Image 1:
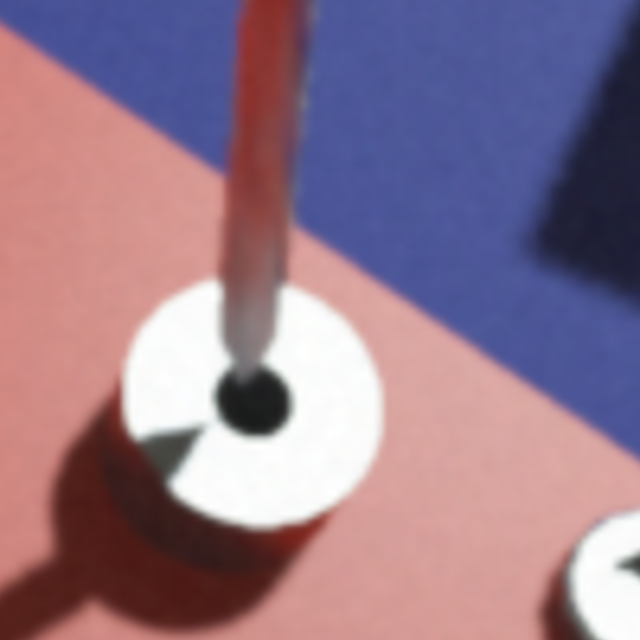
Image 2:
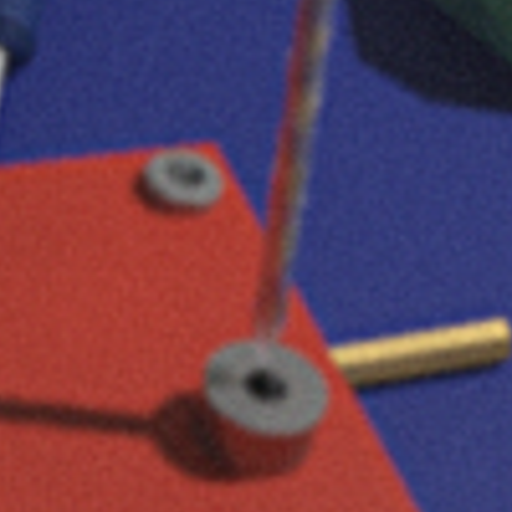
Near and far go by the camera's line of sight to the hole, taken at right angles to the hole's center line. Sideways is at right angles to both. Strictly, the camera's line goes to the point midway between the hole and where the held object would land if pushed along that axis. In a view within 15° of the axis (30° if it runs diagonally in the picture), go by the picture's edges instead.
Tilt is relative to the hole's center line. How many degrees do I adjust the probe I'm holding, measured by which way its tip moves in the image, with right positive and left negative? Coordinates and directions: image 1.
-12°

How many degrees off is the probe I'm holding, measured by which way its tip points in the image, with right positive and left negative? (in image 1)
12°

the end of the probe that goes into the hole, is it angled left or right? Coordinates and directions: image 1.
right

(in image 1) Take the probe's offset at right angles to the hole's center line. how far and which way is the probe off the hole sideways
0.7 mm left

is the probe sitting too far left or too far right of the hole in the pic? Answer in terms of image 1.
too far left

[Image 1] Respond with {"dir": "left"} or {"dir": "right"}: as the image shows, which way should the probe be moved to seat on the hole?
{"dir": "right"}
